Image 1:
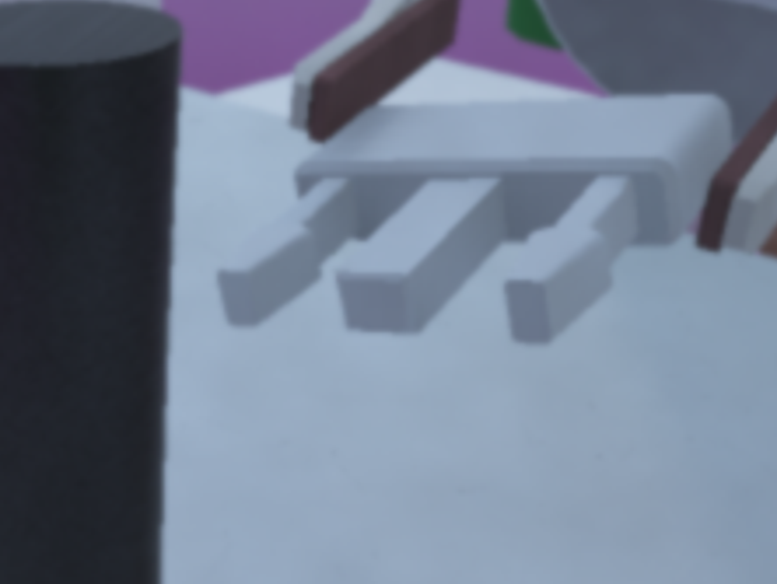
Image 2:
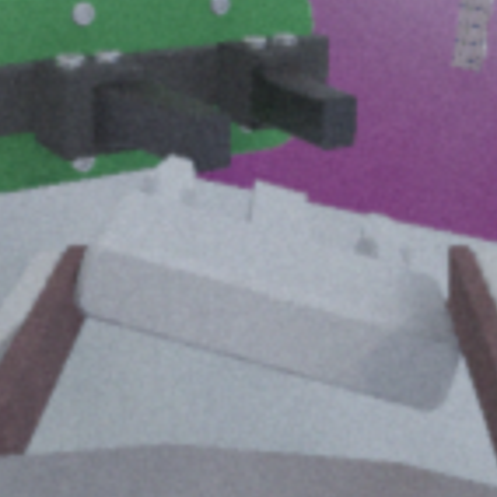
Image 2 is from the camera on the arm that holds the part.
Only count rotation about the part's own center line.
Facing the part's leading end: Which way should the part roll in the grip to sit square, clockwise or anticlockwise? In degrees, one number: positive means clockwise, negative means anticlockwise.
+16

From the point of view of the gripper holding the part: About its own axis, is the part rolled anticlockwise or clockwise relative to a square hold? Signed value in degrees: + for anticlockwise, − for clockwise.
-16

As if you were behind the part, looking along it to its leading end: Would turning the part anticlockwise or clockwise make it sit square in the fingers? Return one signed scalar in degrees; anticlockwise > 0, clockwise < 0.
+16

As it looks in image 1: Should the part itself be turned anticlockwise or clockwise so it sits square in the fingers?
clockwise
